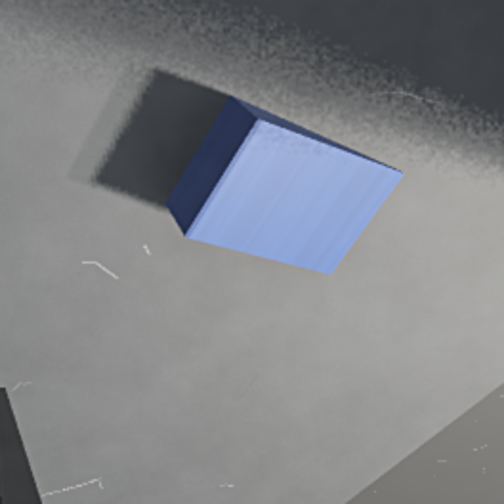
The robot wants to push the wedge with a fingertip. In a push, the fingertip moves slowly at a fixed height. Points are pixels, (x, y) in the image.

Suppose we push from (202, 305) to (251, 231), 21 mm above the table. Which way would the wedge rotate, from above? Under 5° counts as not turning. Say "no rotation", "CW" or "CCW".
no rotation
